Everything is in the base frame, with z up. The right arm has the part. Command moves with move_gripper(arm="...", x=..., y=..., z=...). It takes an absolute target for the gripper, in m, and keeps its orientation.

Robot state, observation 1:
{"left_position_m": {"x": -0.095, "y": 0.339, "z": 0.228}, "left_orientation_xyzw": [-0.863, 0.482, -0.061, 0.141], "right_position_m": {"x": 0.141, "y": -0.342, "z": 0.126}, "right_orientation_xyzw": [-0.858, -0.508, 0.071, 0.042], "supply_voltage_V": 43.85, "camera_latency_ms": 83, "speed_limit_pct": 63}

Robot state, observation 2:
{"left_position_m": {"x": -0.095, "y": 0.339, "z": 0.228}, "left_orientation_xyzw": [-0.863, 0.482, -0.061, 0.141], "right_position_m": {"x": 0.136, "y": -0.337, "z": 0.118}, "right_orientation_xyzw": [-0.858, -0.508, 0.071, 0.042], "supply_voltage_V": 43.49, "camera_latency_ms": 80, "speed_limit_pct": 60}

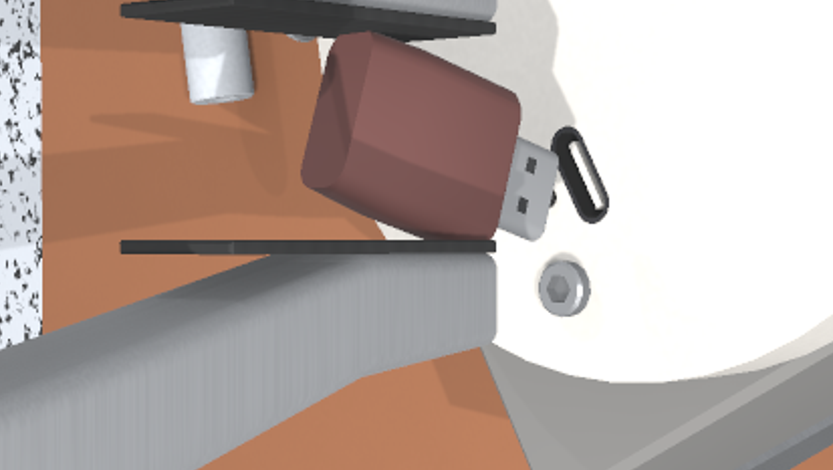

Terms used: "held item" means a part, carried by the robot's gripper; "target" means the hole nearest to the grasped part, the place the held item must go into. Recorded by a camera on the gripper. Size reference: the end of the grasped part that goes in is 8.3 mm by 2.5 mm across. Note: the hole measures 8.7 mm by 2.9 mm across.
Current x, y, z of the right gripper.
{"x": 0.136, "y": -0.337, "z": 0.118}

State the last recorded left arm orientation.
[-0.863, 0.482, -0.061, 0.141]

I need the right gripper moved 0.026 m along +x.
move_gripper(arm="right", x=0.162, y=-0.337, z=0.118)

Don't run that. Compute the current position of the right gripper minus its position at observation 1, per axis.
{"x": -0.005, "y": 0.005, "z": -0.008}
